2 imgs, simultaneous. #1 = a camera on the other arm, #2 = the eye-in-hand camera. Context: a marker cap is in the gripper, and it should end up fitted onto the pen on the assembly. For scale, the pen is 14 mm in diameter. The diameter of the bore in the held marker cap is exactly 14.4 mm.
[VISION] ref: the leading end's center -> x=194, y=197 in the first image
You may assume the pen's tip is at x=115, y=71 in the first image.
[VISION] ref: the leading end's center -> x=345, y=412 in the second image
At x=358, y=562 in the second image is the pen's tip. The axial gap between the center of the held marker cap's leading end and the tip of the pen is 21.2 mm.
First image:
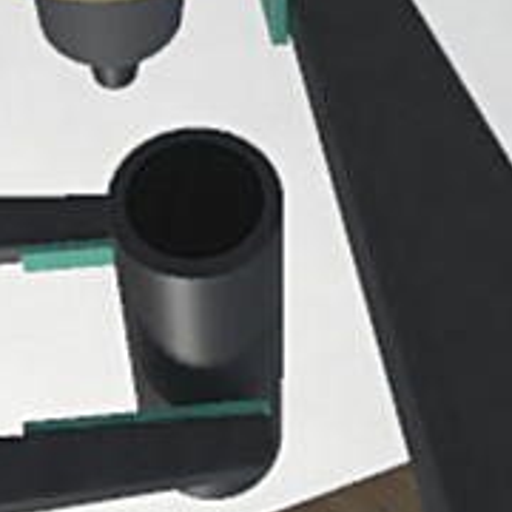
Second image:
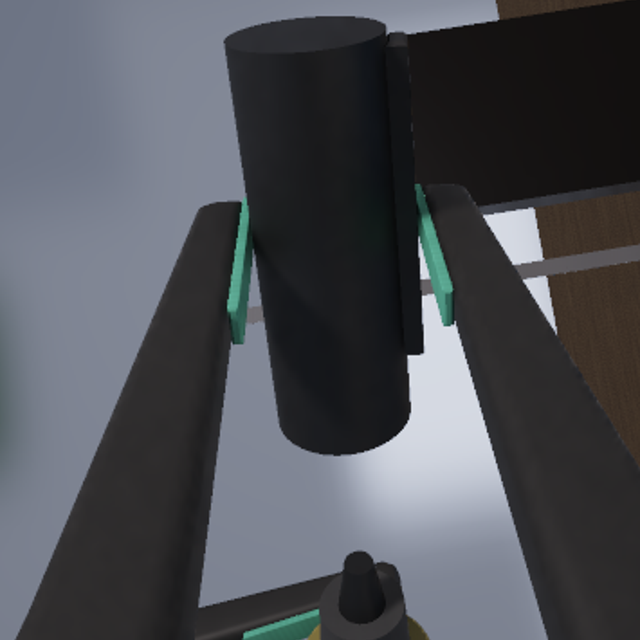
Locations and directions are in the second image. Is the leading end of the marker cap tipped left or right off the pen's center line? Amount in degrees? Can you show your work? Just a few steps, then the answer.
Leading end at x=345, y=412
50 mm back along its center line: x=307, y=56
If it were straight, that would be at x=314, y=60
The difference has a component of 6.6 px left
At about 8.85 px/mm, that's 6.6 / 8.85 = 0.7 mm
Its back end leans asin(0.7 / 50) = 1° that way, so its leading end points right
Answer: Right, 1°
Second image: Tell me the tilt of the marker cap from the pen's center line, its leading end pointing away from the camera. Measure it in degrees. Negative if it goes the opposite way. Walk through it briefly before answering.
If it were straight, the marker cap would be seen about 51° from end-on
It's seen about 53° from end-on
Its back end leans 53 - 51 = 2° away from the camera, so its leading end points toward the camera
Answer: -2
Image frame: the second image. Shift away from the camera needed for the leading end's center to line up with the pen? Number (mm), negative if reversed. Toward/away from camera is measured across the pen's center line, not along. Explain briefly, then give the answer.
The second image: leading end at x=345, y=412, pen at x=358, y=562
The first image: leading end at x=194, y=197, pen at x=115, y=71
Let g be the gap along the axis, d the offset away from the second image's camera, and s the offset to the right in the second image
s ≈ -0.1 mm
In the second image it looks 19.4 mm out along the axis: 0.66 g + 0.75 d = 19.4
In the first image it looks 7.1 mm across the axis (right is positive): 1.0 d + 0.01 s = 7.1
Solving: g = 21.3 mm, d = 7.1 mm
Answer: -7.1
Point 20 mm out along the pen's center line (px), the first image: x=124, y=195
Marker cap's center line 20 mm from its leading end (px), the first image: x=202, y=298
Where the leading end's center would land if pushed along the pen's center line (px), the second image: x=354, y=524
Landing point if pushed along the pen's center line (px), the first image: x=193, y=67
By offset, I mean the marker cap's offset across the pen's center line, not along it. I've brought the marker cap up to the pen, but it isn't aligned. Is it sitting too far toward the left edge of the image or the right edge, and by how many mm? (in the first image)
The right edge, 7.1 mm
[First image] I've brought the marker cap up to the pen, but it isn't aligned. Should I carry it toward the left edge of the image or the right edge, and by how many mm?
The left edge, 7.1 mm
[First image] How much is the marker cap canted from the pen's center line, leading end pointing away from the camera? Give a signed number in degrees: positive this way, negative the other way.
1
